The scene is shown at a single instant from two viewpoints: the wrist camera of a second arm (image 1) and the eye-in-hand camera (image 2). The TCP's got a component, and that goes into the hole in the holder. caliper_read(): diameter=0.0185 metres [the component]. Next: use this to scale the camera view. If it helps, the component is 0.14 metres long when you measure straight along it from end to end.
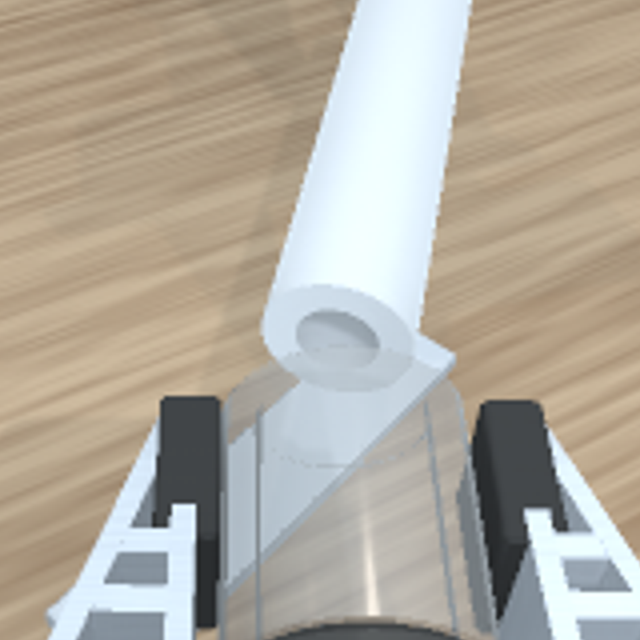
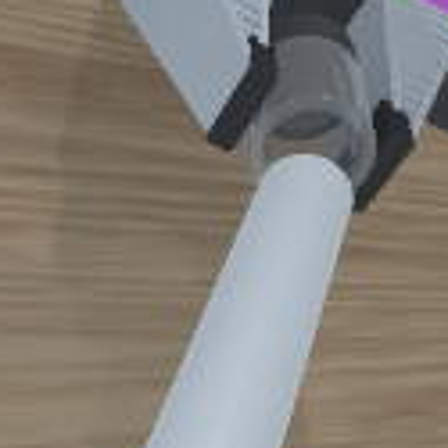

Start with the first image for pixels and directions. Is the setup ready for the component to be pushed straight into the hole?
No. Tilt the component's back end 12.9° left and 5.8° towards the camera, pivoting on its leading end. Shift the component 2.7 mm towards the camera. Then push it straight in.
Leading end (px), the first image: [337, 340]
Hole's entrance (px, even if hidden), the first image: [341, 416]
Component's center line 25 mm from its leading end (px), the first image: [369, 202]
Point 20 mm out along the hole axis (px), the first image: [332, 275]
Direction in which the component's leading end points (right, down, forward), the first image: [-0.24, 0.58, -0.78]
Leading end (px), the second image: [305, 196]
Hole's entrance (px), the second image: [309, 154]
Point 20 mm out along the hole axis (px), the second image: [317, 208]
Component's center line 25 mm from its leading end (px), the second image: [281, 262]
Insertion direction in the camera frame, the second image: [0.12, -0.65, 0.75]
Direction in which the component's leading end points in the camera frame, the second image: [0.36, -0.60, 0.72]
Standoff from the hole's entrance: 12.2 mm
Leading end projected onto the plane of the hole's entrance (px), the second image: [301, 164]
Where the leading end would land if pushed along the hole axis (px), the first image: [343, 430]
